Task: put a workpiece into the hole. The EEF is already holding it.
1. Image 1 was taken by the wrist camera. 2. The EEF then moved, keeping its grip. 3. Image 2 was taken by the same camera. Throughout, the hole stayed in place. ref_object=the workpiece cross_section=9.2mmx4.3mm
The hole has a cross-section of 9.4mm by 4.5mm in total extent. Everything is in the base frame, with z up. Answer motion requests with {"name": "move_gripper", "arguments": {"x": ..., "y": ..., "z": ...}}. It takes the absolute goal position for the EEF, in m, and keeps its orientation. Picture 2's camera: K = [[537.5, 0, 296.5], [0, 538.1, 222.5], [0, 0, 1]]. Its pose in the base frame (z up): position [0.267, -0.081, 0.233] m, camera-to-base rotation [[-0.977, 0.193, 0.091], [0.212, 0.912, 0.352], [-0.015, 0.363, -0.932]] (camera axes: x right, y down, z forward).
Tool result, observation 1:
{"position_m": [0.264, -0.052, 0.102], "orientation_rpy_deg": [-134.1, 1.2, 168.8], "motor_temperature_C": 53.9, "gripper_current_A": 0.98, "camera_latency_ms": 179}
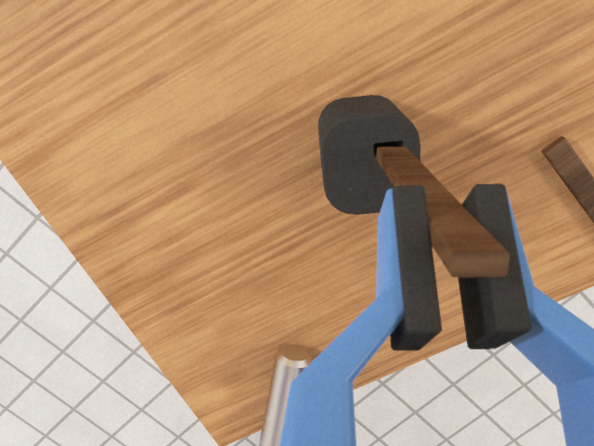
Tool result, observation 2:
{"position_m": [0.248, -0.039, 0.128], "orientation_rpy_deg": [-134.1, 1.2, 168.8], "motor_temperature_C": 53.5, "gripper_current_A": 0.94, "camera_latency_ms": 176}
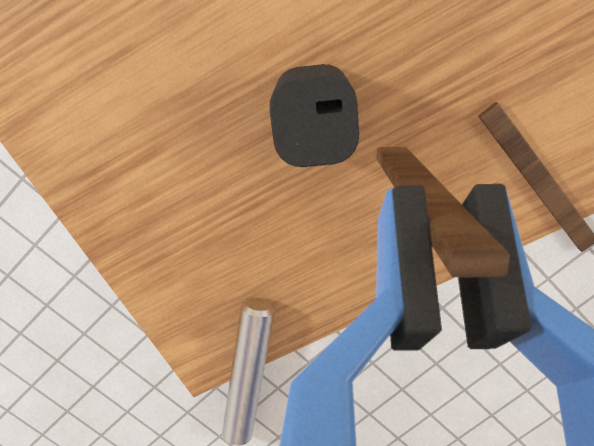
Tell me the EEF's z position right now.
0.128
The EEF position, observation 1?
[0.264, -0.052, 0.102]
